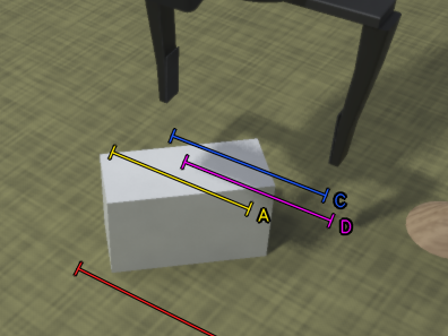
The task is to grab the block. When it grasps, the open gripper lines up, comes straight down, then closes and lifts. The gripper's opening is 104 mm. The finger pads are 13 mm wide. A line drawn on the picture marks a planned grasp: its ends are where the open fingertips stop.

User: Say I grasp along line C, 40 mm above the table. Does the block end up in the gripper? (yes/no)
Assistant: no
